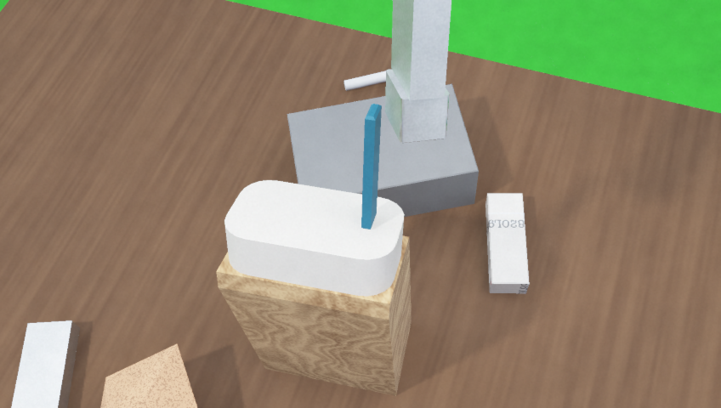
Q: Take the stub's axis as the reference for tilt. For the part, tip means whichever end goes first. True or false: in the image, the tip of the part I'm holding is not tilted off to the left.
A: True

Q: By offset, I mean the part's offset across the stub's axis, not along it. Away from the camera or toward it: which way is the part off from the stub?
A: toward

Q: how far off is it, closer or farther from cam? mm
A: closer, 13.4 mm

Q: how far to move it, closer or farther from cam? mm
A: farther, 13.4 mm

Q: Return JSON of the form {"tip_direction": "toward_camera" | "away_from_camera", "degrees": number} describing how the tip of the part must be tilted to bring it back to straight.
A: {"tip_direction": "away_from_camera", "degrees": 2.7}

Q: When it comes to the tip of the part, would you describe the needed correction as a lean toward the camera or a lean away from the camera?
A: Away

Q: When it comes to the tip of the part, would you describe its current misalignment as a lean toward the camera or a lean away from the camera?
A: Toward

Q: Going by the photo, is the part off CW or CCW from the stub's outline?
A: It's off 24.8° CCW.

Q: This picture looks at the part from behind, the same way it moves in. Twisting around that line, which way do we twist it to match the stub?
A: Clockwise.

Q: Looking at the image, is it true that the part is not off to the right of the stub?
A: No

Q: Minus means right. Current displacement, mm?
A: -13.9 mm

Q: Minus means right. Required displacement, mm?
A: 13.9 mm
